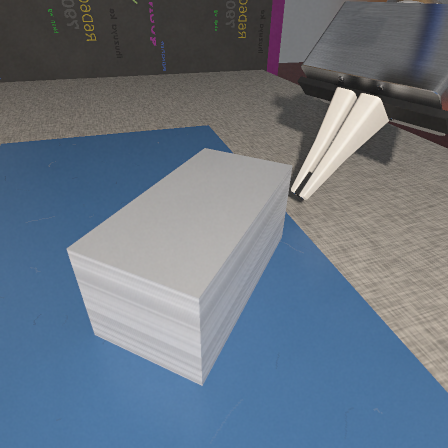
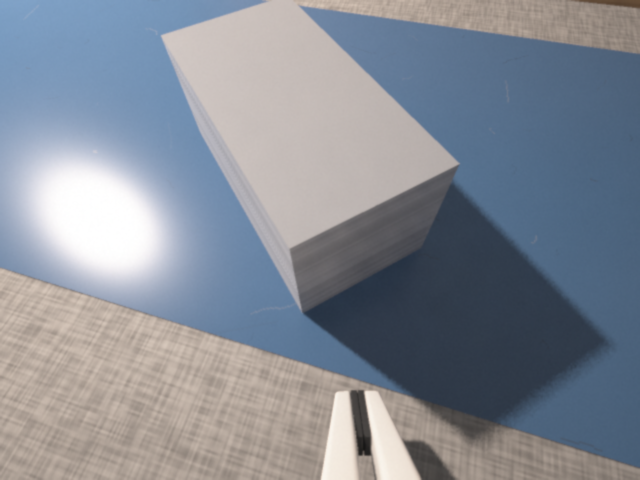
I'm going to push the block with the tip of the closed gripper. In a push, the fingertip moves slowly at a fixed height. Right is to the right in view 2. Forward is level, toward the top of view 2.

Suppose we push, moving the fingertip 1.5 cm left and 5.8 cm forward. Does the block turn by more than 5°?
No.
